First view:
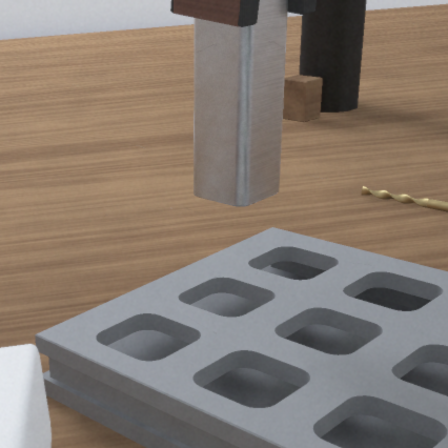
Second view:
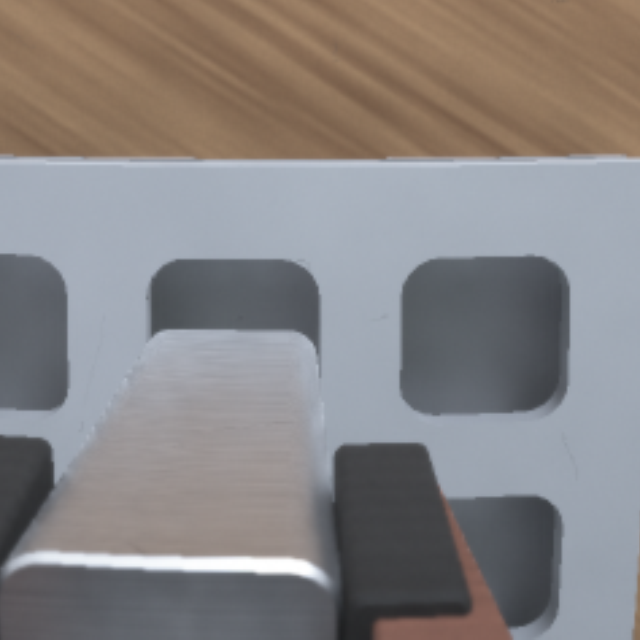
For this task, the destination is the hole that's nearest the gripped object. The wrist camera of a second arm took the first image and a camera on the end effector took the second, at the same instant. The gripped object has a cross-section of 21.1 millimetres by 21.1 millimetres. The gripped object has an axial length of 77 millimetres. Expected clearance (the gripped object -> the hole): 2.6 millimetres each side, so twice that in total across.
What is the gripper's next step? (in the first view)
Shift the gripped object 2 mm to the left. Then guide it straight in.
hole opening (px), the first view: [226, 296]
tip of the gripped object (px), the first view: [236, 193]
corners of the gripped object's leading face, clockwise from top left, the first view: [191, 195], [230, 180], [281, 191], [242, 208]
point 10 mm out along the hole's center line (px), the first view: [227, 268]
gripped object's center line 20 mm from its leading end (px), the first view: [237, 131]
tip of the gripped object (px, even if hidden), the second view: [230, 412]
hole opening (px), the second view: [233, 344]
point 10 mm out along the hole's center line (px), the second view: [229, 357]
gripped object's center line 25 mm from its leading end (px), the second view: [218, 471]
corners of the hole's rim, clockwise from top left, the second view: [146, 257], [319, 259], [319, 426], [148, 424]
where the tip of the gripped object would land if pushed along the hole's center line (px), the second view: [242, 355]
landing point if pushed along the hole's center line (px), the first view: [233, 296]
